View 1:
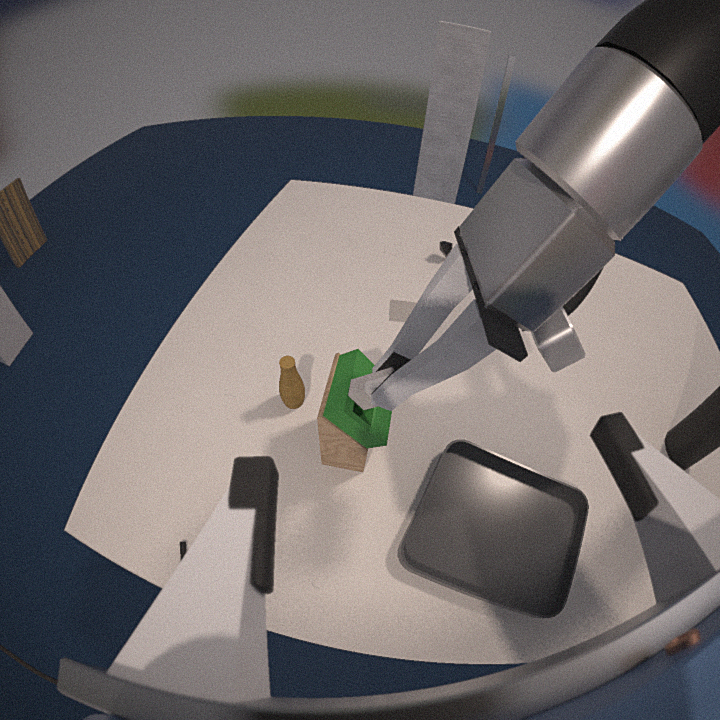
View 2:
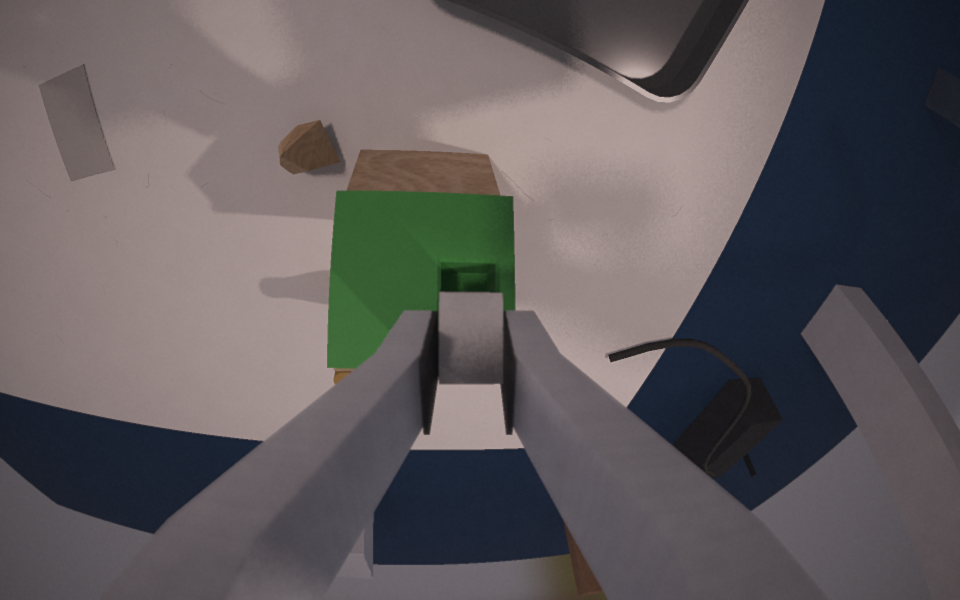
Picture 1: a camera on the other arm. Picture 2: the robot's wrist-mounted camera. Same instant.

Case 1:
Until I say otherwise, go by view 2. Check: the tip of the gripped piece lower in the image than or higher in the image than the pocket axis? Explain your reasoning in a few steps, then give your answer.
Tip at [462, 347], pocket at [468, 299]
Gap along the axis ≈ 3.7 mm
Pushed straight in, it lands at [461, 347]
Its miss has a component of 48.7 px down in the image
Scale that way ≈ 3.14 px/mm
Offset = 48.7 / 3.14 = 15.5 mm
Answer: Lower
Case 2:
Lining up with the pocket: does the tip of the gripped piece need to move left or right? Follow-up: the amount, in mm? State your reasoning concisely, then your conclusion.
Tip at [462, 347], pocket at [468, 299]
Gap along the axis ≈ 3.7 mm
Pushed straight in, it lands at [461, 347]
Its miss has a component of 7.7 px left
Scale that way ≈ 3.13 px/mm
Offset = 7.7 / 3.13 = 2.5 mm
Answer: Right, 2.5 mm
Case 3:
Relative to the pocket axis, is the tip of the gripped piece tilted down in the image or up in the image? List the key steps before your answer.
Tip at [462, 347]
30 mm back along its center line: [469, 339]
If it were straight, that would be at [476, 344]
The difference has a component of 5.1 px up in the image
At about 4.2 px/mm, that's 5.1 / 4.2 = 1.2 mm
Its tail end leans asin(1.2 / 30) = 2° that way, so its tip points down in the image
Answer: Down
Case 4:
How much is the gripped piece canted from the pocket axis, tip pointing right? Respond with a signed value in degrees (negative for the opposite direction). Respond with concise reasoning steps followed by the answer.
Tip at [462, 347]
30 mm back along its center line: [469, 339]
If it were straight, that would be at [476, 344]
The difference has a component of 7.2 px left
At about 4.17 px/mm, that's 7.2 / 4.17 = 1.7 mm
Its tail end leans asin(1.7 / 30) = 3° that way, so its tip points right
Answer: +3
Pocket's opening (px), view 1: [364, 408]
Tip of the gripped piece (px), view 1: [357, 395]
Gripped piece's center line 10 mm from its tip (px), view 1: [368, 391]
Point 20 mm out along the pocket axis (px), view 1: [386, 404]
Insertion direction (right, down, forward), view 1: [-0.79, 0.26, 0.56]
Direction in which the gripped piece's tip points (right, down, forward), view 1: [-0.82, 0.28, 0.50]
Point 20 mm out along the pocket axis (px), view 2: [478, 289]
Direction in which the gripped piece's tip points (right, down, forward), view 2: [-0.08, 0.17, 0.98]
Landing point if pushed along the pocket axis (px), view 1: [353, 396]
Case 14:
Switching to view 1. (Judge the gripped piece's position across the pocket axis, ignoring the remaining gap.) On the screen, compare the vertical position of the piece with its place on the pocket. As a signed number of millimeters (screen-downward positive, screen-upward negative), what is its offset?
-11.7 mm
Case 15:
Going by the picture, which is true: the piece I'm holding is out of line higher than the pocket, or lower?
higher
